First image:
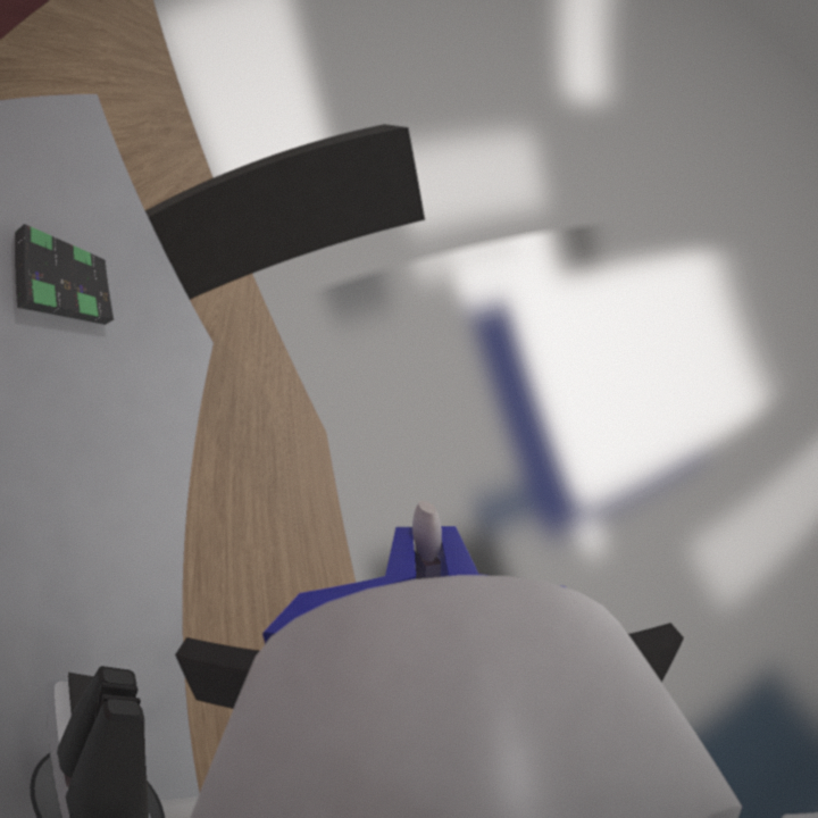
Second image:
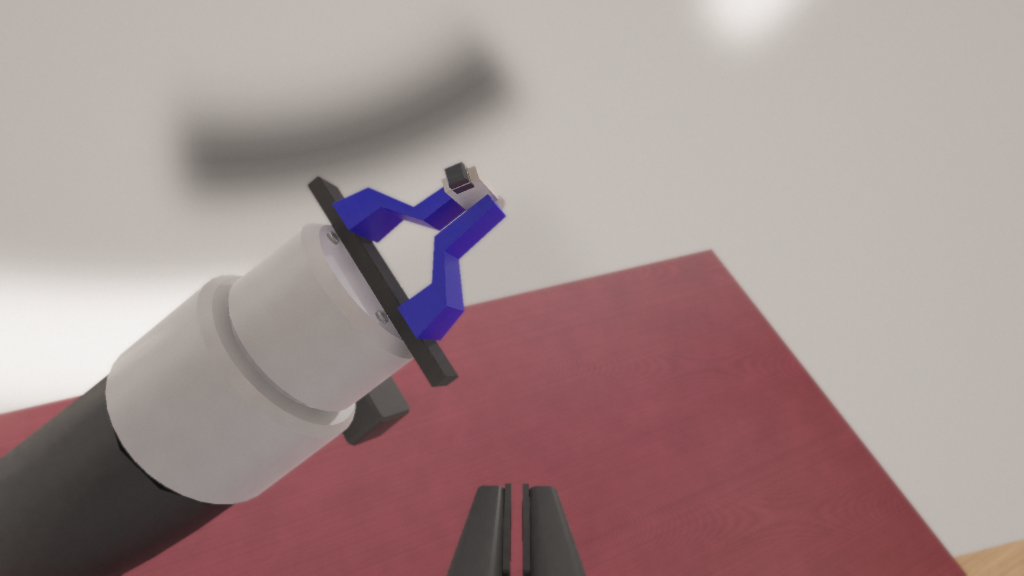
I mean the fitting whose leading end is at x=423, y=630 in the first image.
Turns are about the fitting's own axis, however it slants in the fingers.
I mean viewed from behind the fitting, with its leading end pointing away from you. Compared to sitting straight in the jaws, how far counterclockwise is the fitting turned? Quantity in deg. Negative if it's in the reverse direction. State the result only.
18
